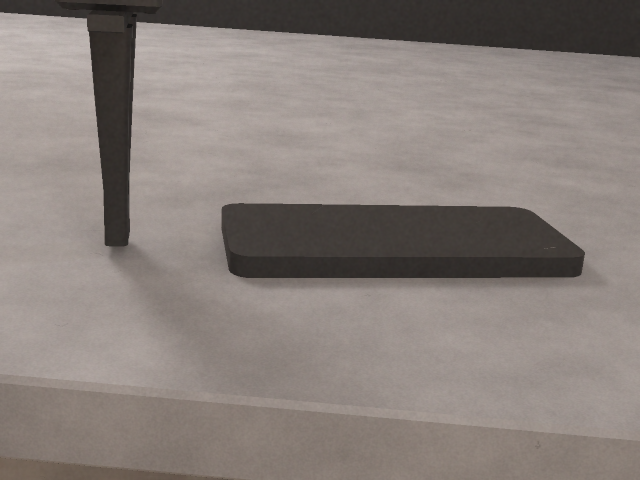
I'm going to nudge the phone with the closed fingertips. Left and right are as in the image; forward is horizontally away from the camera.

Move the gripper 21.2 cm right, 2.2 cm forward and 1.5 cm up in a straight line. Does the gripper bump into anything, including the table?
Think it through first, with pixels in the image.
Path of the gripper's tip: [117, 238] to [590, 218]
Height above the table: 0.4 cm to 2.0 cm
After 4.3 cm, a finger hits the phone at [225, 223].
Answer: Yes.
